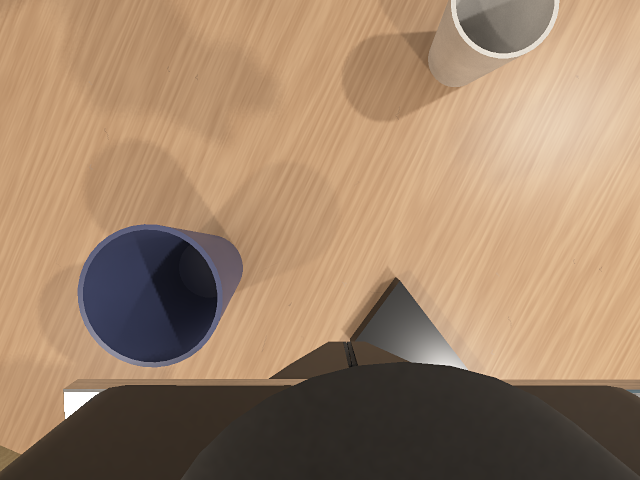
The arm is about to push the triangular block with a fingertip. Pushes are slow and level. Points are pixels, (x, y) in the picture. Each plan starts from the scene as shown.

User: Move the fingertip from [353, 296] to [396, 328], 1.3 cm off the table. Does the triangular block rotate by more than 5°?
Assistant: No

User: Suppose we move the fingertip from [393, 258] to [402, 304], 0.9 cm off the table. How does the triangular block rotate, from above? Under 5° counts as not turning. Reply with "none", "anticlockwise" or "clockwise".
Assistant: none

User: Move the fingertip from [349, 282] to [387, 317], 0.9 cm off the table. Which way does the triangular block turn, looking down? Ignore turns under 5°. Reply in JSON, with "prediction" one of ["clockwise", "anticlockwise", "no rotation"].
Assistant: {"prediction": "no rotation"}

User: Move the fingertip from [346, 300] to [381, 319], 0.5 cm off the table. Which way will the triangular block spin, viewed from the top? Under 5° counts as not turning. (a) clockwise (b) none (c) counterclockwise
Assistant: b

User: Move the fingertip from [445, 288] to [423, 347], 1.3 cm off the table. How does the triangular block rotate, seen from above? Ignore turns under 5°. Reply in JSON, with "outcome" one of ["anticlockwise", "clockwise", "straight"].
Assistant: {"outcome": "clockwise"}

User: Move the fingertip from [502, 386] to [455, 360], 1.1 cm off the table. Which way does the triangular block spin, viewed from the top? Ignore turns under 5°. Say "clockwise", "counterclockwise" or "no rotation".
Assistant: clockwise

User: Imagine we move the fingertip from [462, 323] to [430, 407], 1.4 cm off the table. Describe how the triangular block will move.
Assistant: It slides, and turns clockwise by about 40° (seen from above).

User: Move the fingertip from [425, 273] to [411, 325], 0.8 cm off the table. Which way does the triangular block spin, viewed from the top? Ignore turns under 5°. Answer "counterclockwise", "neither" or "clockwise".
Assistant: counterclockwise

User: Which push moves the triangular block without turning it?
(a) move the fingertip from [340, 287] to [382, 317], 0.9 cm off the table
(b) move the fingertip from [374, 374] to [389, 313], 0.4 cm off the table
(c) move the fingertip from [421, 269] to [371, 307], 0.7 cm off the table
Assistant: (a)
